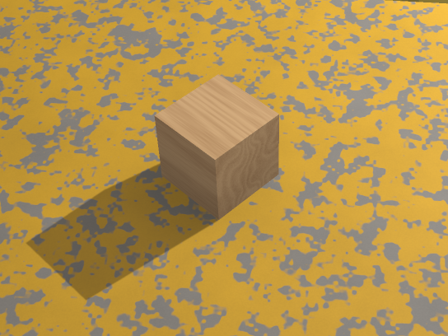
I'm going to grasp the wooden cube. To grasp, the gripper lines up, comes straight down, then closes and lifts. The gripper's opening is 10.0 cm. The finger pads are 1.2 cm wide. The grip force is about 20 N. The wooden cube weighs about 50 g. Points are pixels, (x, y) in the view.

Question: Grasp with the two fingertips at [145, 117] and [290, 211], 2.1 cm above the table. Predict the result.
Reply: It's held firmly, and lifts cleanly.
